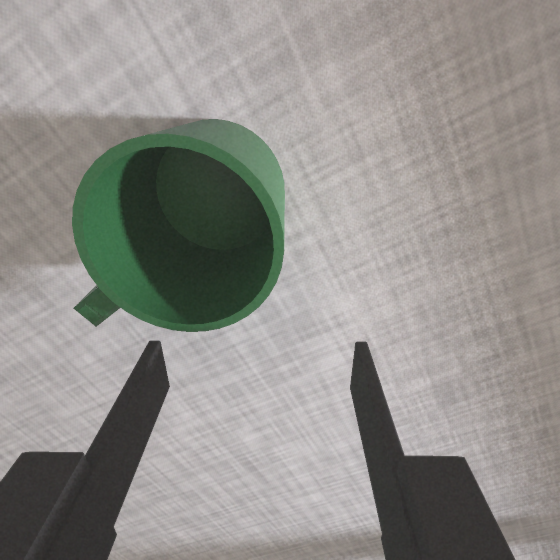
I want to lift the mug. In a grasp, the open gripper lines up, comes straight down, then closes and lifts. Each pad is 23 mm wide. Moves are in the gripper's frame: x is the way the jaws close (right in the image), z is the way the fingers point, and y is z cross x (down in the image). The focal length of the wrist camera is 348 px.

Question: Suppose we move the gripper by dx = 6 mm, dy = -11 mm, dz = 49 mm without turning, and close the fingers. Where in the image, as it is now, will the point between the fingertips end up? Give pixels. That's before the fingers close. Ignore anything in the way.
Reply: (277, 279)

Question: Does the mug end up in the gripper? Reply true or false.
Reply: false

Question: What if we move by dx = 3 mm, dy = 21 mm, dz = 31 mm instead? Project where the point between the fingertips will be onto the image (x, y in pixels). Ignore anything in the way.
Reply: (271, 354)

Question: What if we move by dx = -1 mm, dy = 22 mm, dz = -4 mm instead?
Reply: (258, 415)
